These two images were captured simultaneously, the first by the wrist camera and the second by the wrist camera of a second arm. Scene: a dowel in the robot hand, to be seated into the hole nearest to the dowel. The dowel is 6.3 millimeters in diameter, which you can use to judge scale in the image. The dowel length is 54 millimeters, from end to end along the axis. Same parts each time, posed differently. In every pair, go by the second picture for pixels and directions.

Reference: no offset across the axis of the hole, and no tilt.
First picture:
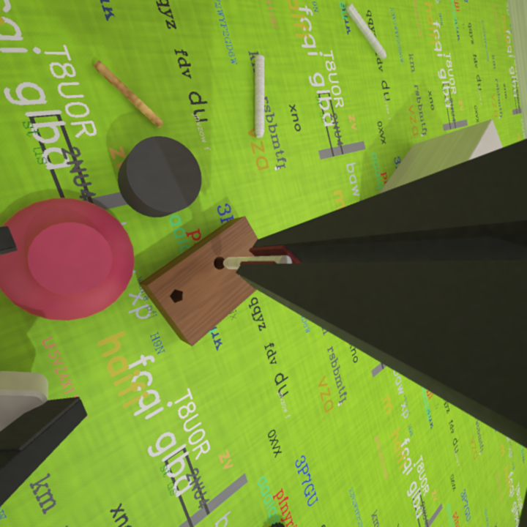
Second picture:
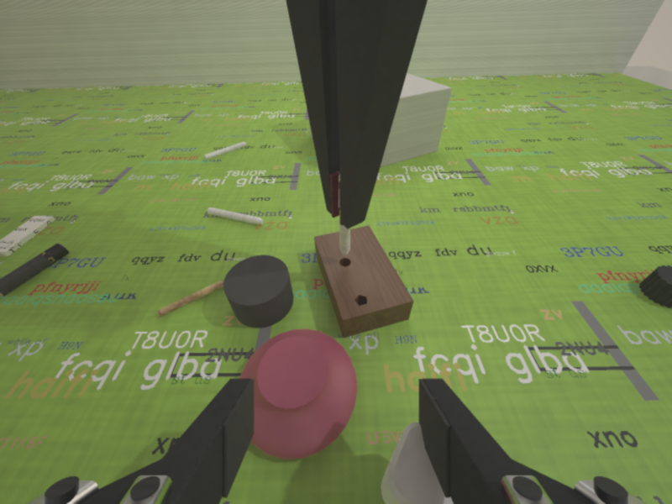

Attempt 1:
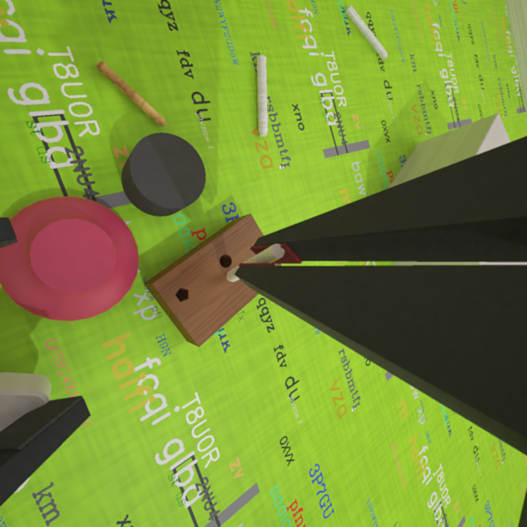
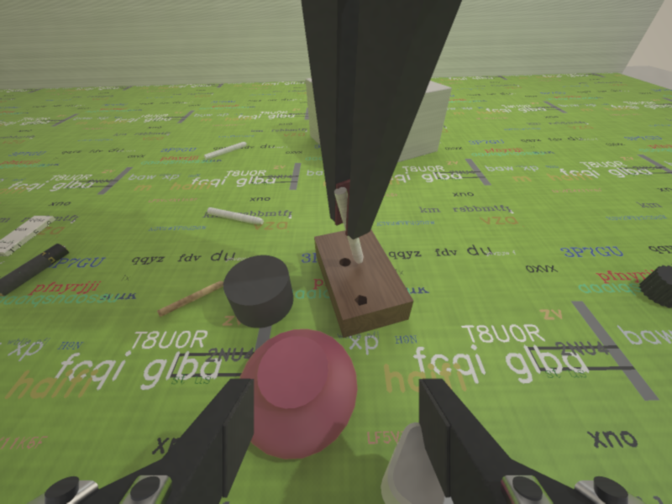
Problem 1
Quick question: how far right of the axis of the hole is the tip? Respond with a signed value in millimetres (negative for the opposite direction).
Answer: 9.1
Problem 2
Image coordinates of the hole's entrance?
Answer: (345, 262)
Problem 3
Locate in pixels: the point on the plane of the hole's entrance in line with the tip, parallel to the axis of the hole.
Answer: (359, 264)
